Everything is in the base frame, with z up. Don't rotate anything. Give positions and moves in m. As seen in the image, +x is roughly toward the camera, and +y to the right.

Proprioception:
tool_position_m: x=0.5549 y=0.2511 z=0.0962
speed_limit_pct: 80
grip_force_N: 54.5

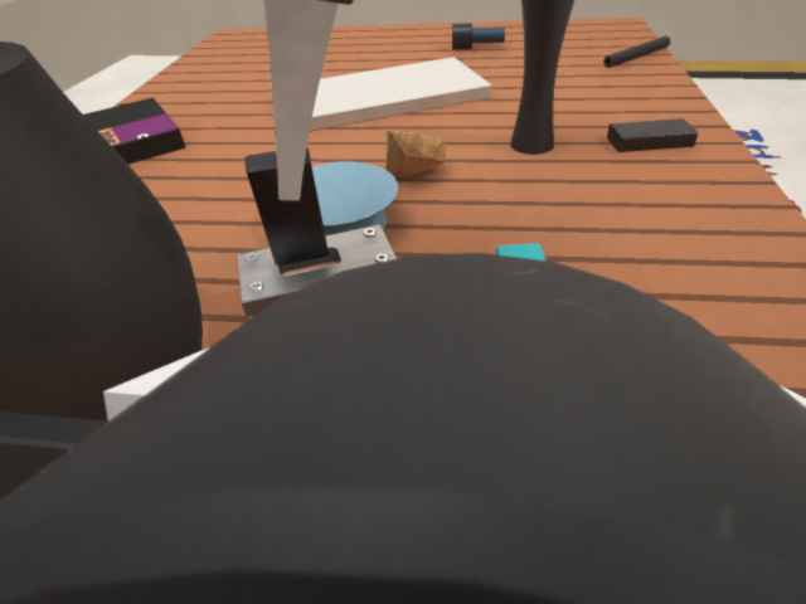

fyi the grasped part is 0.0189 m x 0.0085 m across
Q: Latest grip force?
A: 54.5 N
